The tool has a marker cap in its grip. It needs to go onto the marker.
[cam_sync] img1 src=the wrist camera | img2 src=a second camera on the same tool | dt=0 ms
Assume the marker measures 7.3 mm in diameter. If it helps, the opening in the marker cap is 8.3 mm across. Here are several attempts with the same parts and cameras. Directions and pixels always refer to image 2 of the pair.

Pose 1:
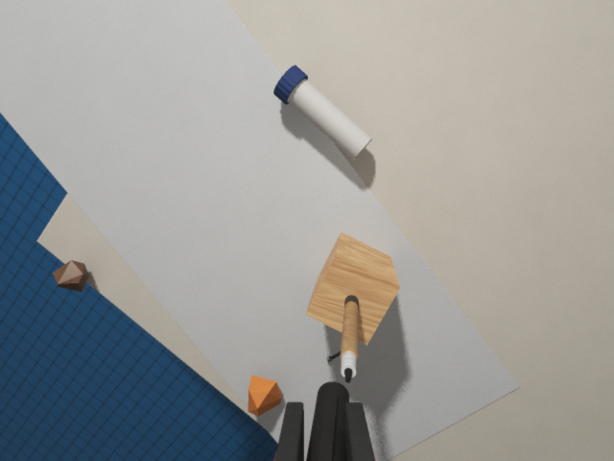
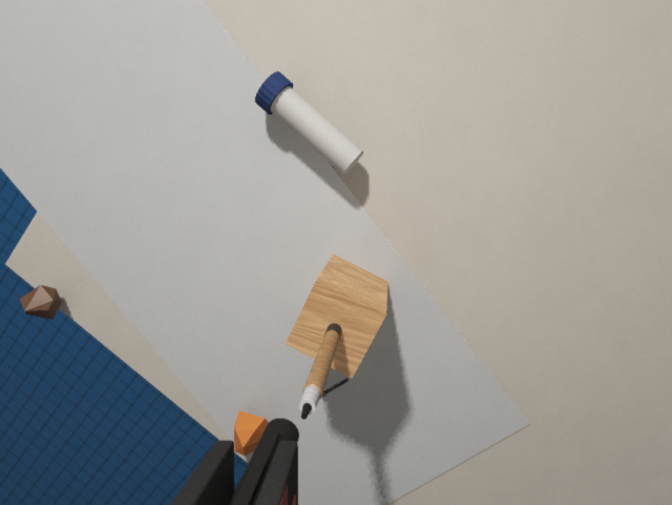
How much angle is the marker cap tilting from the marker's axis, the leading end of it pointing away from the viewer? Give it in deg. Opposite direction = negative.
0

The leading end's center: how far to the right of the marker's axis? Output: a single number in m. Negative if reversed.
-0.005

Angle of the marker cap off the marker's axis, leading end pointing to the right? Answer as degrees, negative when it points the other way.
0

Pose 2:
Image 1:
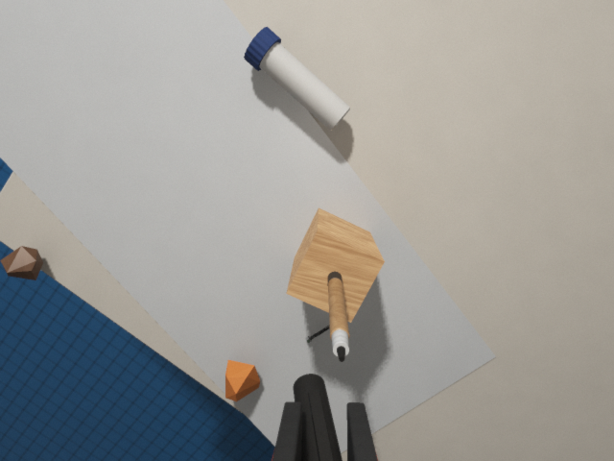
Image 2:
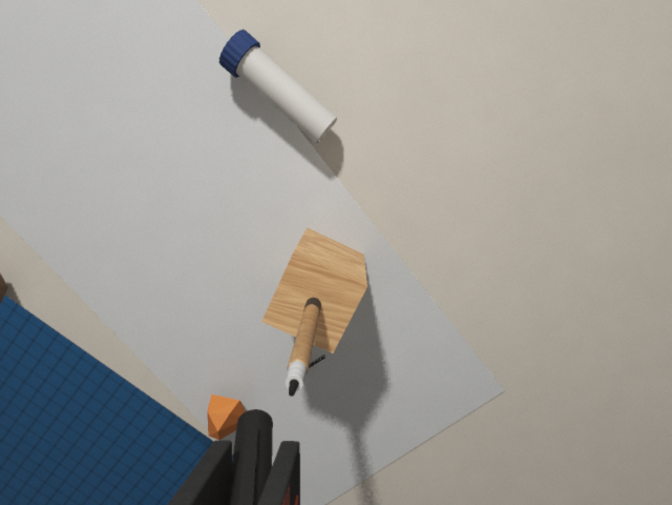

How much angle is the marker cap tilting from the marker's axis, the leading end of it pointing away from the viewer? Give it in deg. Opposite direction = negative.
-5

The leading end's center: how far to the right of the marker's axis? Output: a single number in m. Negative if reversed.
-0.009

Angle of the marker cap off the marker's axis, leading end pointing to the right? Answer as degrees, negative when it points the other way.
-11

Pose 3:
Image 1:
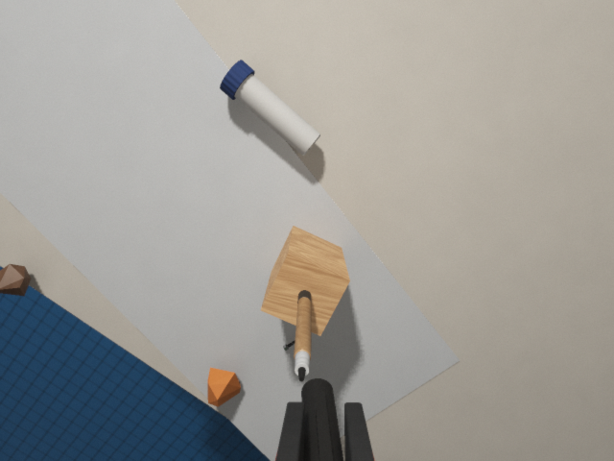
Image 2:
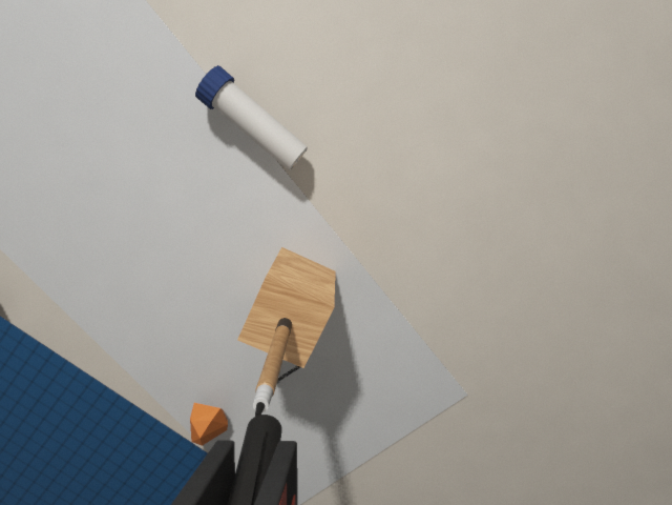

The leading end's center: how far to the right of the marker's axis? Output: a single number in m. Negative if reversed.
0.004

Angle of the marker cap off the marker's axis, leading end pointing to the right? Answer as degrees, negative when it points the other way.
-3

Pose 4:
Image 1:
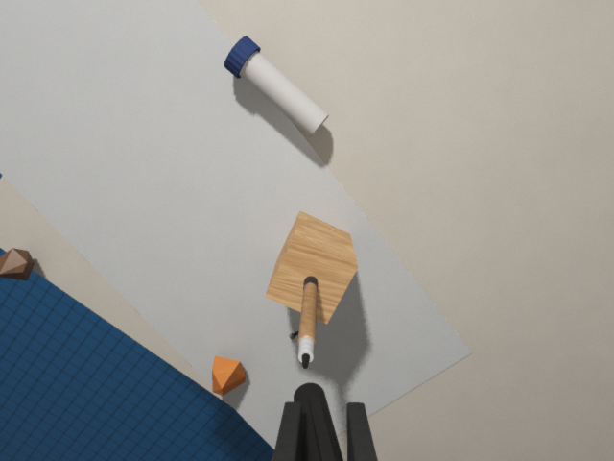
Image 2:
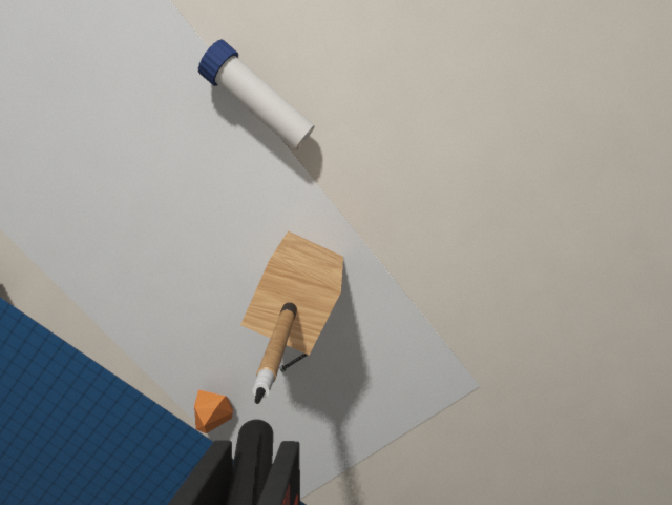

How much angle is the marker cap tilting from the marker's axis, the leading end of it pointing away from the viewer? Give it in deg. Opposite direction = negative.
8

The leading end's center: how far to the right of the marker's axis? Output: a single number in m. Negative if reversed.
0.003

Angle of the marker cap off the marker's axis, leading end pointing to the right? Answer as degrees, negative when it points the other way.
-7
